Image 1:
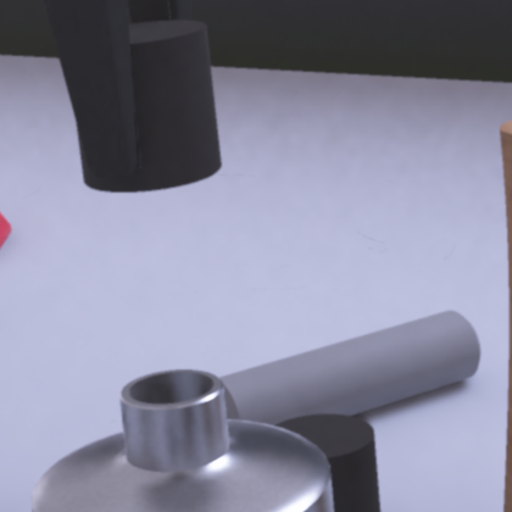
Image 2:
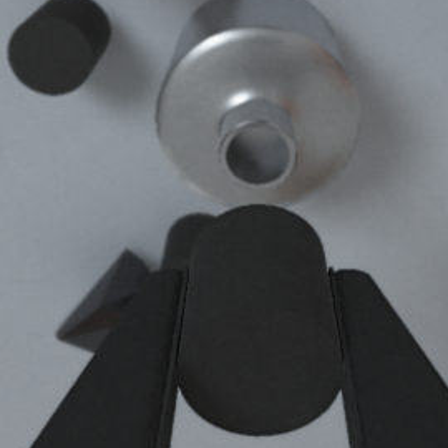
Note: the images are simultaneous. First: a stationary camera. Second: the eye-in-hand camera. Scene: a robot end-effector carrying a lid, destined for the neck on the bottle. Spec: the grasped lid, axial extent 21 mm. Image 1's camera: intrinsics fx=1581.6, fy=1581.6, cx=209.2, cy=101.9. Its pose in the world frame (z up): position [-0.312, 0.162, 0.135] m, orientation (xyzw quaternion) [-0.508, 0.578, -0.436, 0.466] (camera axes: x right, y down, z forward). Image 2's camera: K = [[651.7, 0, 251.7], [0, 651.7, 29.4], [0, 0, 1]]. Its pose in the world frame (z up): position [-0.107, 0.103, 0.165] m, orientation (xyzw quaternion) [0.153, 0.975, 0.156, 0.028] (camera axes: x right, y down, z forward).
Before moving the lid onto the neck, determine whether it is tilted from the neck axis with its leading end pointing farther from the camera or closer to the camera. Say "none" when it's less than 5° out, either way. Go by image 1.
none
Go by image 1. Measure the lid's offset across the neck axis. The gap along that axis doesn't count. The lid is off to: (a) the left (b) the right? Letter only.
b
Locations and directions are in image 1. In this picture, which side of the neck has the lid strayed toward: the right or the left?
It has strayed toward the right.
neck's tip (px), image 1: (171, 387)
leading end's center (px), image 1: (152, 174)
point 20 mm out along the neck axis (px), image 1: (157, 259)
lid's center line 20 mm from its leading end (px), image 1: (136, 39)
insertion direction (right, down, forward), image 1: [0.10, 0.98, 0.19]
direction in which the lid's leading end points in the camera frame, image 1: [0.11, 0.98, 0.19]
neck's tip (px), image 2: (257, 156)
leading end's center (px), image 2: (258, 260)
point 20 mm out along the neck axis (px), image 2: (257, 214)
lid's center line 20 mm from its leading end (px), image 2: (260, 368)
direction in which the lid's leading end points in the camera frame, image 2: [0.00, -0.32, 0.95]
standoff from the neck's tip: 32.8 mm
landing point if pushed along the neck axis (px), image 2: (258, 153)
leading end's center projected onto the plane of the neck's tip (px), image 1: (175, 387)
